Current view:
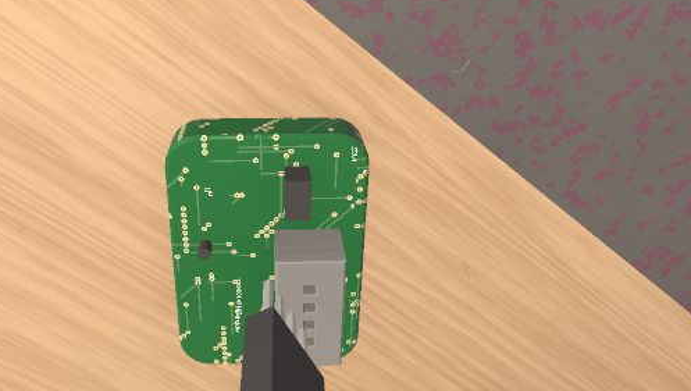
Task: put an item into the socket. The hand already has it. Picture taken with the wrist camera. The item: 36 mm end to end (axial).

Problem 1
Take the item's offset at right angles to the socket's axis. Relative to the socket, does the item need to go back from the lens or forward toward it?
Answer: Back from the lens, 6.3 mm.
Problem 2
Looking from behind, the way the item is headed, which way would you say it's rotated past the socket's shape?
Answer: Counterclockwise.
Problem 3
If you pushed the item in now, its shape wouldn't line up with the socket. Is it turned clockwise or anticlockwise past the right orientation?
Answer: It's turned anticlockwise past it.
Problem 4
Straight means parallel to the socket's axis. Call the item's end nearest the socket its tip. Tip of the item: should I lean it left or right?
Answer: Left.
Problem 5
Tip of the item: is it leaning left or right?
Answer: Right.
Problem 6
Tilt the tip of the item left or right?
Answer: Left
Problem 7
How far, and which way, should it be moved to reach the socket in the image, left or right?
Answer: 5.3 mm right
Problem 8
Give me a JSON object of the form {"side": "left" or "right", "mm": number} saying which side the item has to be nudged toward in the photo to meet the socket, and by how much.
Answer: {"side": "right", "mm": 5.3}
